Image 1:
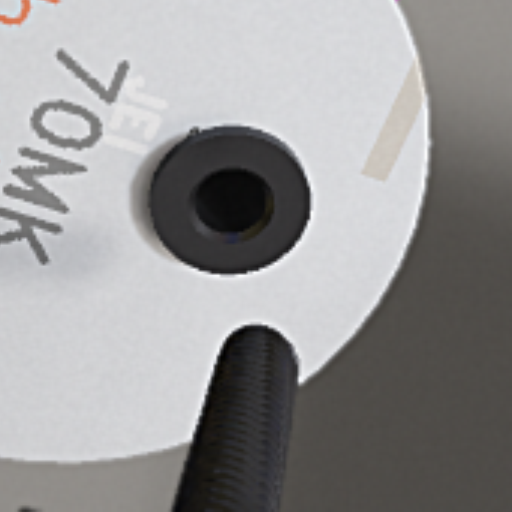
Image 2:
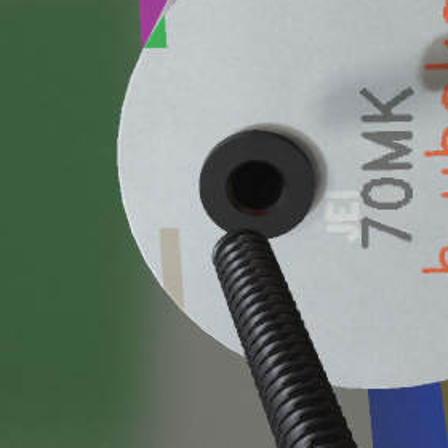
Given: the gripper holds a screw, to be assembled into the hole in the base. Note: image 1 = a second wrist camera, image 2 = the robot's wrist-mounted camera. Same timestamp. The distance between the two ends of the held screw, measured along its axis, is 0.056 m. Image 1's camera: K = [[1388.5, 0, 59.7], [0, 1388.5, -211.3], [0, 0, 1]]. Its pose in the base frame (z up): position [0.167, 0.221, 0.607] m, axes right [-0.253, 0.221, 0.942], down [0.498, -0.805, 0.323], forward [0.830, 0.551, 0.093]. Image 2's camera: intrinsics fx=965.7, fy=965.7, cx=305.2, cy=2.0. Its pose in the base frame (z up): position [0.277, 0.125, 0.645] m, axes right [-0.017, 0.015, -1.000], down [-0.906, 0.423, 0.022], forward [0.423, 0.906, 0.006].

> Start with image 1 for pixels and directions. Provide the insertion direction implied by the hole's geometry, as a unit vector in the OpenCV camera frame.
[0.00, -0.28, 0.96]
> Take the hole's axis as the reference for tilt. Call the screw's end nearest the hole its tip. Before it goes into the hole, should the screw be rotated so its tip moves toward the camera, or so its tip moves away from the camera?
It should be rotated so its tip moves toward the camera.
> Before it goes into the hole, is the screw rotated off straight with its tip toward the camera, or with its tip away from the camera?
It's rotated with its tip away from the camera.
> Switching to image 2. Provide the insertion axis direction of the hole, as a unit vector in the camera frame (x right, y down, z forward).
[0.00, -0.28, 0.96]
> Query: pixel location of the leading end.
[239, 249]
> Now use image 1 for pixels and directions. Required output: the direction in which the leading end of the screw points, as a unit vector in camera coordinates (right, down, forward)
[0.22, 0.02, 0.97]
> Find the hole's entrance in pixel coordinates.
[231, 205]
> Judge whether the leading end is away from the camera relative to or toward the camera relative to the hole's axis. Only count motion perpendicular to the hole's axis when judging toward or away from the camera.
away
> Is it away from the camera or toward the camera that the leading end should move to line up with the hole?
toward
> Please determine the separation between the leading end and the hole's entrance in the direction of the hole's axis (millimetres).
22.5 mm
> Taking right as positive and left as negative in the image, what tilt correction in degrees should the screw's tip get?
-9°
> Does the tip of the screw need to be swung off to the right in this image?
No.
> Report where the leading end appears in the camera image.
[258, 362]
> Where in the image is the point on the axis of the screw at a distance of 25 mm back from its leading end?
[232, 481]
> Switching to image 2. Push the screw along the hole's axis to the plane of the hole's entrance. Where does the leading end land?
[249, 173]
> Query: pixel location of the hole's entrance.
[256, 188]
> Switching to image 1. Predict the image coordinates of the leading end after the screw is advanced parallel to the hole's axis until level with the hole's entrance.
[231, 227]
